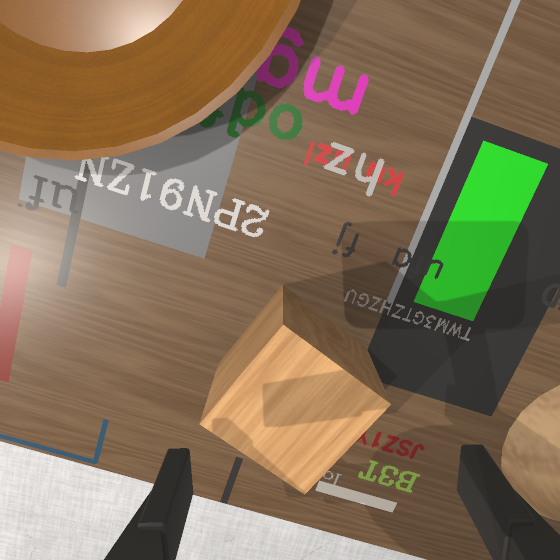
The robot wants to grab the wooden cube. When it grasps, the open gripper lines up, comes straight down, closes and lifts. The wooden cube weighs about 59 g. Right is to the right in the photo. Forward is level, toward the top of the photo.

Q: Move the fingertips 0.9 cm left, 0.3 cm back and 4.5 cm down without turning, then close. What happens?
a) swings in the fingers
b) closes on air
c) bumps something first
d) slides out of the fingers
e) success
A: e
